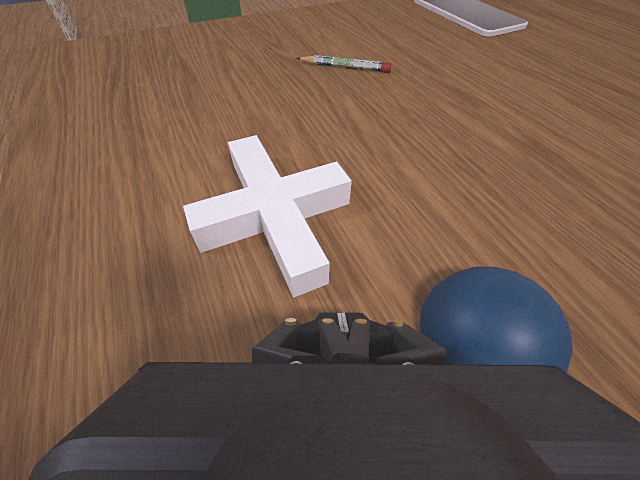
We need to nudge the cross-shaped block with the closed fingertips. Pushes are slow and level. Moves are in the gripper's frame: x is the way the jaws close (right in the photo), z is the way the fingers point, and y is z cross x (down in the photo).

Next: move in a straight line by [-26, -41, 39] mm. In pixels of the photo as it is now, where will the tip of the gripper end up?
[292, 241]

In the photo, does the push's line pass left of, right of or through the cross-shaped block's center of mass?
Through it

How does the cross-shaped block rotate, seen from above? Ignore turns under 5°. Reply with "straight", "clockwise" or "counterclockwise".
straight
